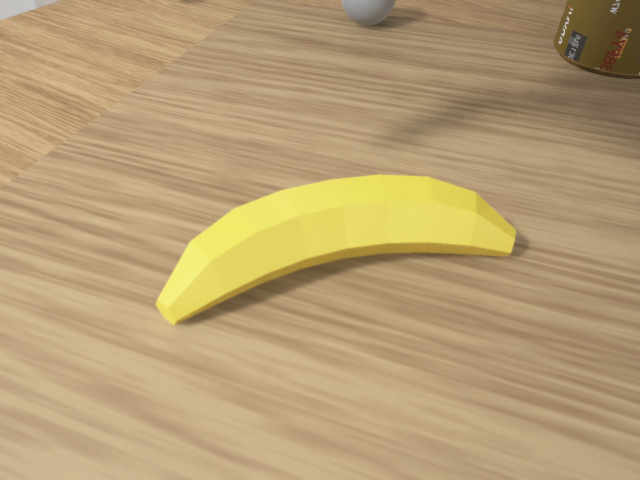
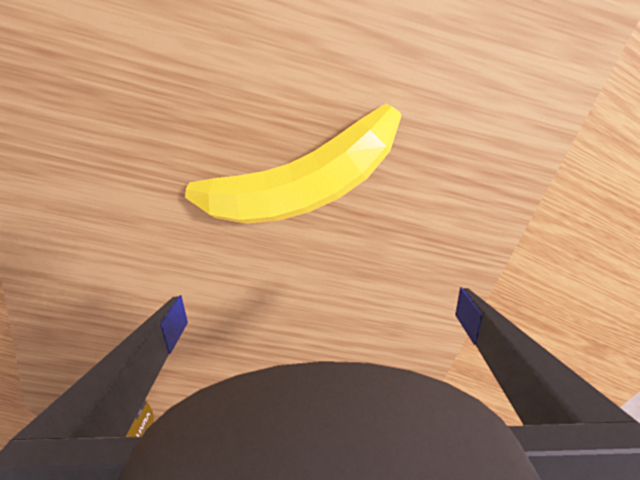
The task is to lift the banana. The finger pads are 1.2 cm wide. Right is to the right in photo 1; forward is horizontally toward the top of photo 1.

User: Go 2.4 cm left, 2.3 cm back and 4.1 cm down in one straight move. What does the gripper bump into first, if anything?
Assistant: Nothing
